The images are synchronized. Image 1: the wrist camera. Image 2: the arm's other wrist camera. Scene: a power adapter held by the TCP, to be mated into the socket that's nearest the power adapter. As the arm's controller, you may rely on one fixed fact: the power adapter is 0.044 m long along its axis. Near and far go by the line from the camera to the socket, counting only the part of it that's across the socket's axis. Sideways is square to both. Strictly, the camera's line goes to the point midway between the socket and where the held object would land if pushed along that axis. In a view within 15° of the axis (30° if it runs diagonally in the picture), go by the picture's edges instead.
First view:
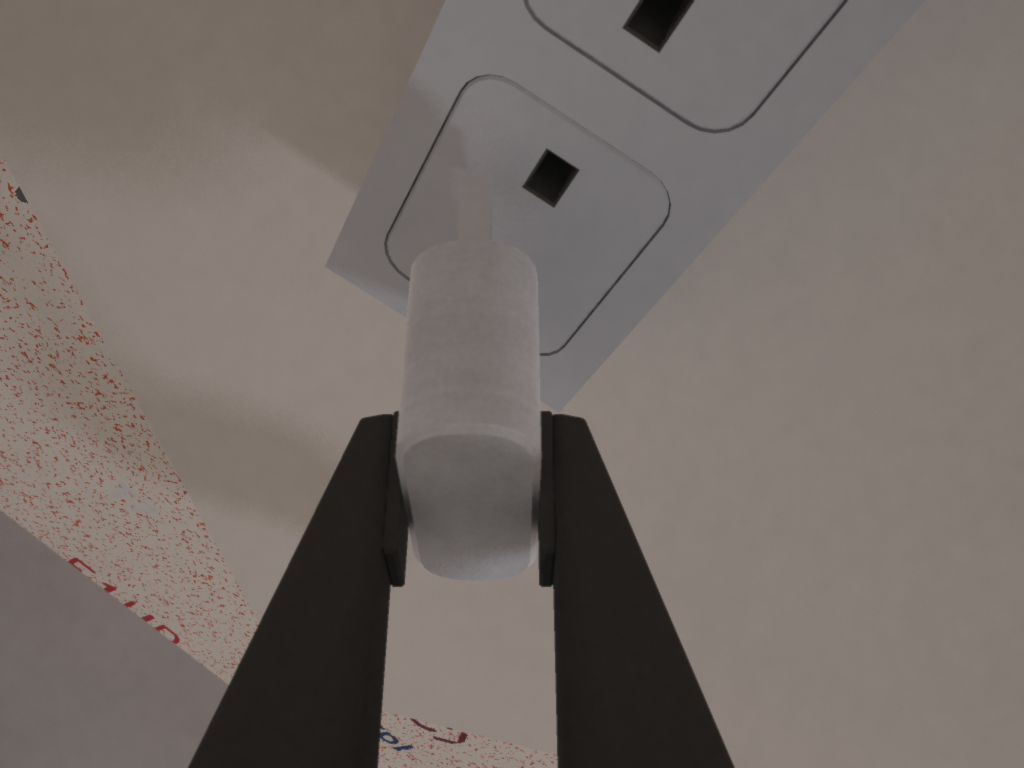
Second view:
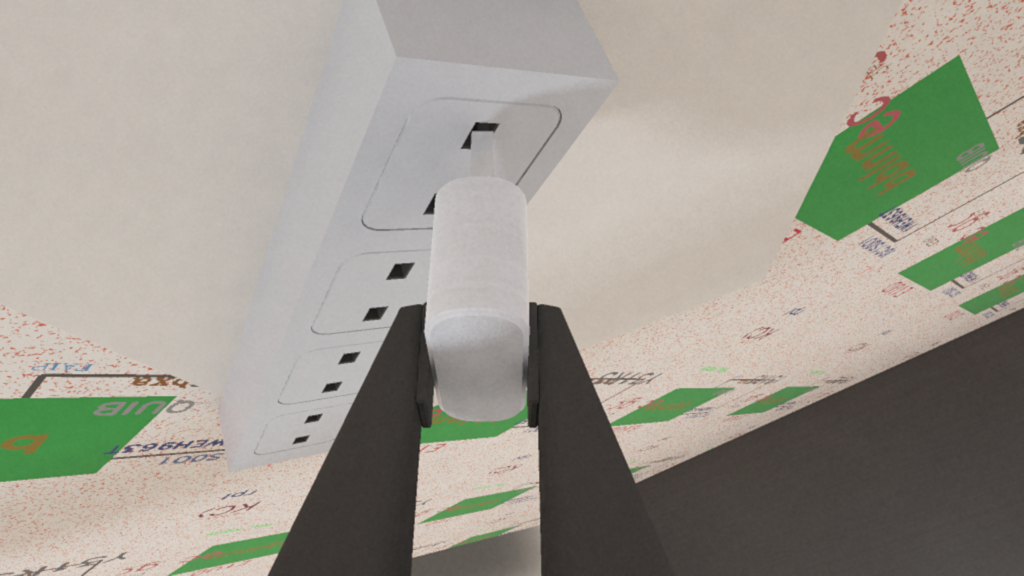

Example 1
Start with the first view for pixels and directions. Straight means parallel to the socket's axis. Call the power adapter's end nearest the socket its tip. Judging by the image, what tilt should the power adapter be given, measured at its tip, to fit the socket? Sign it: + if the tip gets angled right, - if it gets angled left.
22°
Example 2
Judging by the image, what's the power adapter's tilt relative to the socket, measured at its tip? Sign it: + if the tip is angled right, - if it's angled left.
-22°
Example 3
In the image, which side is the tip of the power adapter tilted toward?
Left
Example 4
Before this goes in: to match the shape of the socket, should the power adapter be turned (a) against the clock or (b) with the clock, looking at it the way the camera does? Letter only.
b
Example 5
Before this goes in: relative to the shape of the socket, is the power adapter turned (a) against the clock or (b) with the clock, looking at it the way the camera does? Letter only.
a
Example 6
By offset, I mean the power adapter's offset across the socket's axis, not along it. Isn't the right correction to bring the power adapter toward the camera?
Yes
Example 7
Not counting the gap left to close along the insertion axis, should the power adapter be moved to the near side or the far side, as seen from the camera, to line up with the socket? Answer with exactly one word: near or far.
near
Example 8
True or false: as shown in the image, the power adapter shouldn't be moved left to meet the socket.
True
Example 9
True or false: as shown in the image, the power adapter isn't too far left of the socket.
False
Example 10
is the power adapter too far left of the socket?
yes
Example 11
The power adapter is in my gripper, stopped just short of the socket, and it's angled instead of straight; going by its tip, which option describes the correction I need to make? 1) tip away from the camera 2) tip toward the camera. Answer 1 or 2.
1
